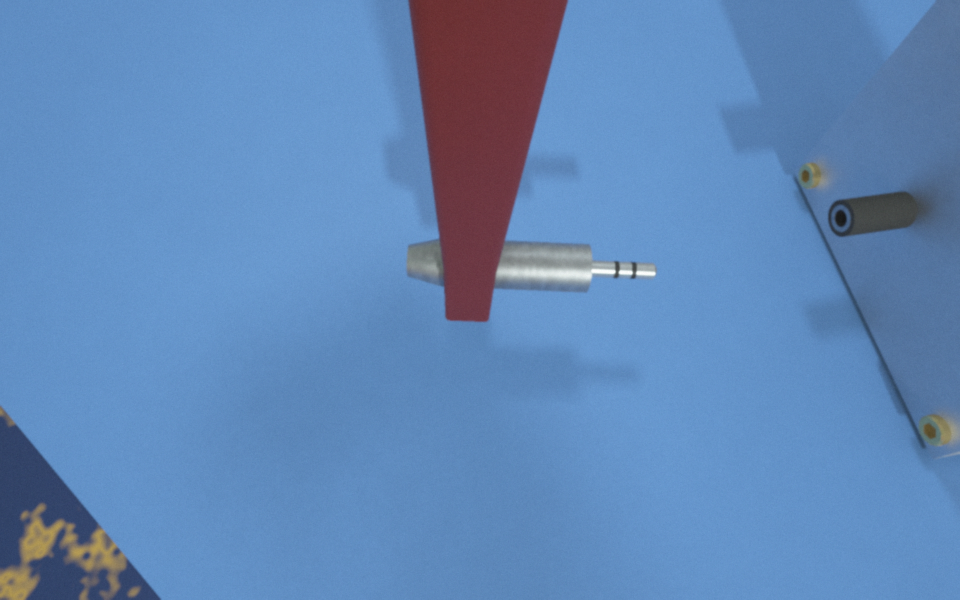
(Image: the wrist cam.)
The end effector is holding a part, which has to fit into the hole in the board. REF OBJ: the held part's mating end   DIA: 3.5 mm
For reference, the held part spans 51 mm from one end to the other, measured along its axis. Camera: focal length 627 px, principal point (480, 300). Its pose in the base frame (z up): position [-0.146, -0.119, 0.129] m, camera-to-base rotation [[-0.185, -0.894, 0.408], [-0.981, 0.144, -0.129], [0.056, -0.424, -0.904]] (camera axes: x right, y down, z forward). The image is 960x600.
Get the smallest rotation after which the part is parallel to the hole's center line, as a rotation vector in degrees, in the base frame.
[1, 0, 12]
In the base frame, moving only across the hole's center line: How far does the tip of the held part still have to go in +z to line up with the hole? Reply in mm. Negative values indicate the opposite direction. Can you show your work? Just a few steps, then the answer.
Move down in the image ≈ -5.5 mm, along [-0.90, 0.00, -0.44]
Move away from the camera ≈ 2.5 mm, along [0.44, 0.00, -0.90]
z: -5.5 × -0.44 + 2.5 × -0.9 = 0.2 mm
Answer: 0.2
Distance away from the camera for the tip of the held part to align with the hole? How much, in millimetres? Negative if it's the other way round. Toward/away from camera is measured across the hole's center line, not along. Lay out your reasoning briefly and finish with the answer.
Tip at (655, 271), hole at (840, 218)
Gap along the axis ≈ 44.8 mm
Pushed straight in, it lands at (852, 242)
Its miss has a component of 8.4 px toward the camera
Scale that way ≈ 3.32 px/mm
Offset = 8.4 / 3.32 = 2.5 mm
Answer: 2.5
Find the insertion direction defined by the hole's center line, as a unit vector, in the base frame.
[0.00, -1.00, 0.00]
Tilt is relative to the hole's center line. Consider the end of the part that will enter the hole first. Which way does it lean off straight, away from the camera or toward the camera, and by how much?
Toward the camera, 6°
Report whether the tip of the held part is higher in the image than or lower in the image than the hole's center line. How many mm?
lower, 5.5 mm
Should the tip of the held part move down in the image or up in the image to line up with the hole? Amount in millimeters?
up, 5.5 mm
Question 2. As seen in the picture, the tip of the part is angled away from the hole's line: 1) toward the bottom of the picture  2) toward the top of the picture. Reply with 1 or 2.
1
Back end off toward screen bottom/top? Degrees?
Toward screen top, 11°
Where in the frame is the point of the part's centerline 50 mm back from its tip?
(411, 260)
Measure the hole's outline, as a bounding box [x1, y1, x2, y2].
[834, 209, 847, 227]
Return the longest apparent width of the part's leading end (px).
12 px
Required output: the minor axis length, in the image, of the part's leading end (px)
4 px
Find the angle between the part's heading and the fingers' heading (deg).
90°
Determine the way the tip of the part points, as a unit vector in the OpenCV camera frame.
[1.00, 0.04, 0.03]
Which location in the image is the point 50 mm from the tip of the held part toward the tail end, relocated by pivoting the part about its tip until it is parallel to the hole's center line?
(413, 306)
